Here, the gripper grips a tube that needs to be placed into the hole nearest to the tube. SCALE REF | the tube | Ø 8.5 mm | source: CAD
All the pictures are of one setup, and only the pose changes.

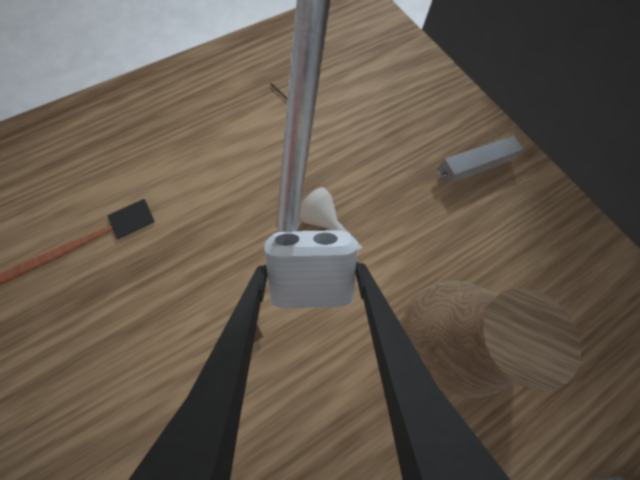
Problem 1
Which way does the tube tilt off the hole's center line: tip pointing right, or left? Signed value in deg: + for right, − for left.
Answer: -9
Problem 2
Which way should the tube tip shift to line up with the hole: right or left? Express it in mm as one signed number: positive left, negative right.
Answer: 0.3
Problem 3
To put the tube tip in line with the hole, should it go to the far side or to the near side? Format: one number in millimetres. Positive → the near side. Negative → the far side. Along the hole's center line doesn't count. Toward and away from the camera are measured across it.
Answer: 0.1
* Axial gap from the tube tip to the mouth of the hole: 5.5 mm

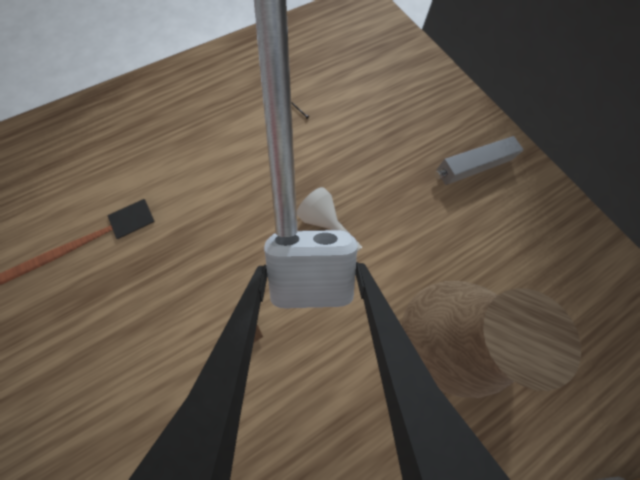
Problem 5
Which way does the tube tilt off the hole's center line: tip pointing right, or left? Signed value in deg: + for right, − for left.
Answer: 0
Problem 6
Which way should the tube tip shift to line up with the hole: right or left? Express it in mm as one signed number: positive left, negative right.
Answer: 0.0
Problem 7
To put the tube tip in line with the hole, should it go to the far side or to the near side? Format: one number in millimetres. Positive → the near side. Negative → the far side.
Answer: 0.0
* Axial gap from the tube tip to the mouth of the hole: 3.3 mm
